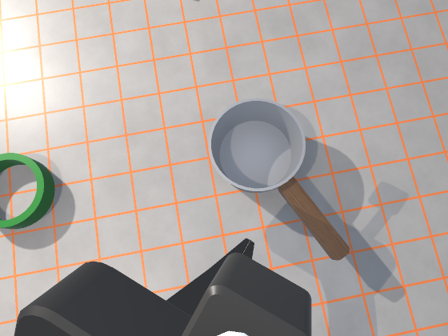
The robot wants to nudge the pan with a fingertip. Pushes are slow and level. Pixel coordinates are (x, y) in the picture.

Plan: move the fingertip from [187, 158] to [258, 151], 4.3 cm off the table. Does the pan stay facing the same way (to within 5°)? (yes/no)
yes
